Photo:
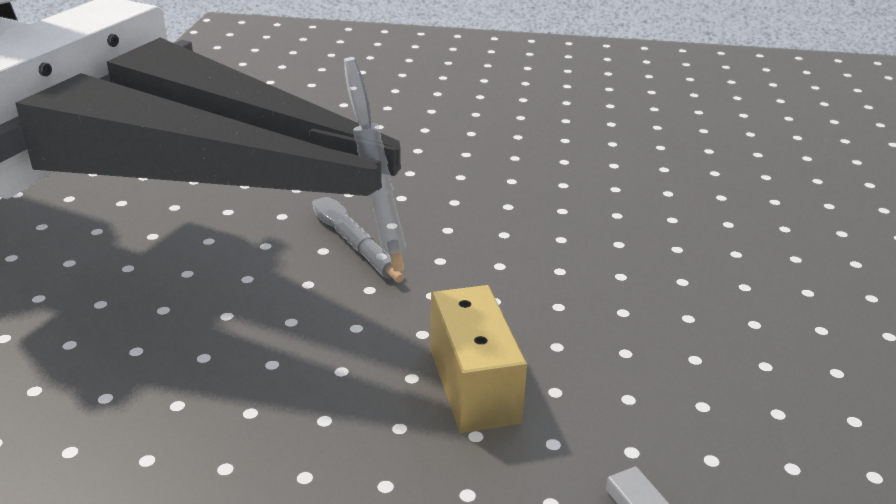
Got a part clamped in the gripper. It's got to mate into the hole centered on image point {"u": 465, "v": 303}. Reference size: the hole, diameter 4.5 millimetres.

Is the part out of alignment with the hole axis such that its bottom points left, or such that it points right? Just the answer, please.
right
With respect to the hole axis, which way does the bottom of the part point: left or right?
right
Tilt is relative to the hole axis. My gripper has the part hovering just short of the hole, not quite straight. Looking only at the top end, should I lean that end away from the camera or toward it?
Toward the camera.
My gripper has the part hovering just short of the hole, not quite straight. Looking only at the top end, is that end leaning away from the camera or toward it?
Away from the camera.
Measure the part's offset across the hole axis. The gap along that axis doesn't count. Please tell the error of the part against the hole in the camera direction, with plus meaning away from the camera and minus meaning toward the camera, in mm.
+5.4 mm
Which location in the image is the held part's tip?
[399, 269]
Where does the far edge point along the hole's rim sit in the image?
[464, 300]
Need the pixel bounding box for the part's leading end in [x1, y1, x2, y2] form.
[393, 267, 404, 271]
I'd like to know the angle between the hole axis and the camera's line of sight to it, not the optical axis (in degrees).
54 deg
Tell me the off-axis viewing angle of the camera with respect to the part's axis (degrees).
69 deg
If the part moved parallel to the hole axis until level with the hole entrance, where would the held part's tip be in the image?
[399, 294]
